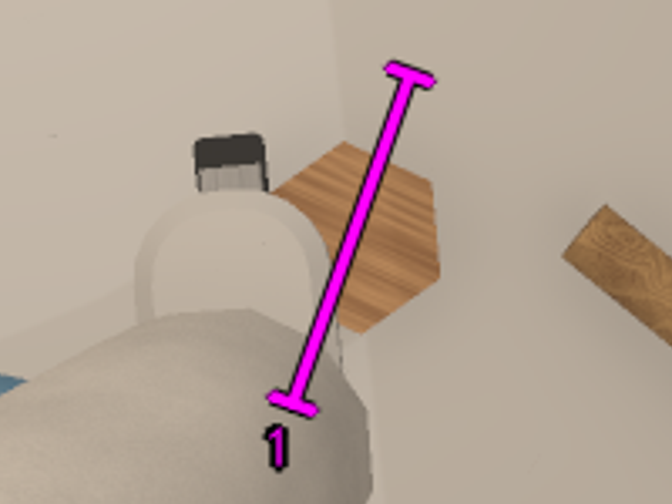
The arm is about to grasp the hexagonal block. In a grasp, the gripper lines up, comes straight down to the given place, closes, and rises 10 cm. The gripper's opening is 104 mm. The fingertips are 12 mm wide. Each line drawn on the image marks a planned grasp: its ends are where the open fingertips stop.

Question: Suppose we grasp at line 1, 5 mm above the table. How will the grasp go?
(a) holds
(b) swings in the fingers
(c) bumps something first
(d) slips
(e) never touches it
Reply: a
